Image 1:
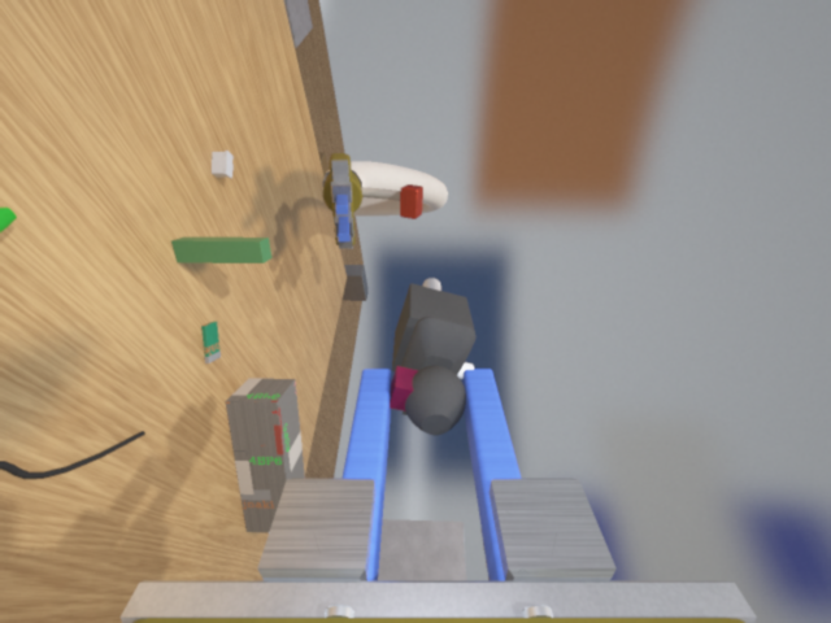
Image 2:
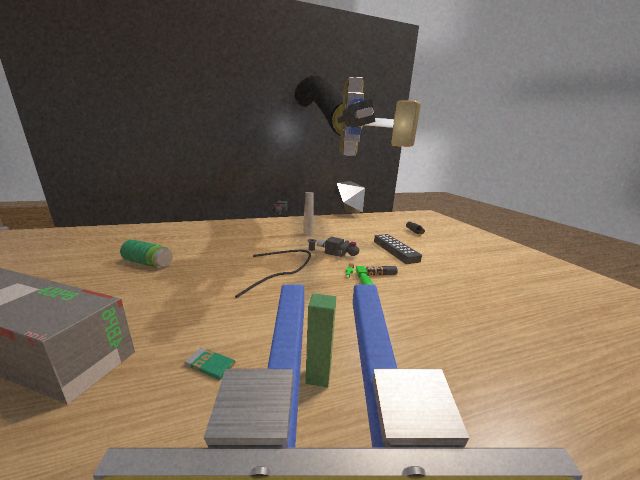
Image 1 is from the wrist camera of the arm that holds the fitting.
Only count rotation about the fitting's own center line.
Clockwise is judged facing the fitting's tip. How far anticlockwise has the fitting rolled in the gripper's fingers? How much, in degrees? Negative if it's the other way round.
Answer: 16

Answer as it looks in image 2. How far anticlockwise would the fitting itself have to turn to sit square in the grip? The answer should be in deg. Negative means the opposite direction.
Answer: -16
